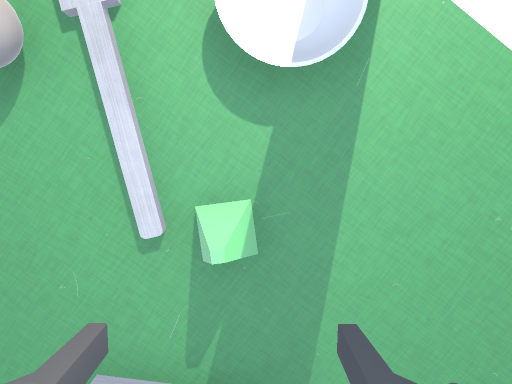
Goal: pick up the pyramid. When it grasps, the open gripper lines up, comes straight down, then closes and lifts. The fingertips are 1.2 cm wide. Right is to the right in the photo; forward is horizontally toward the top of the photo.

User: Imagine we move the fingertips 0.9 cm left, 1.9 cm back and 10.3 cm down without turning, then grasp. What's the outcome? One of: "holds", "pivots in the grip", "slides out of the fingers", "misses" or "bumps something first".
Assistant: misses

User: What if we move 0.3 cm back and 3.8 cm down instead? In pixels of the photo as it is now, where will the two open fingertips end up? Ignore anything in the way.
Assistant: (142, 300) and (316, 301)

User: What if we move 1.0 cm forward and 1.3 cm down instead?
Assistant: (121, 296) and (329, 297)

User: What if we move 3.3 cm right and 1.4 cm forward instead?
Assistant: (198, 301) and (429, 302)

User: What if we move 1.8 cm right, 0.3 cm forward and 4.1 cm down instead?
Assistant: (182, 284) and (352, 285)

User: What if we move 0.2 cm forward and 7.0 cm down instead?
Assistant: (161, 266) and (305, 267)
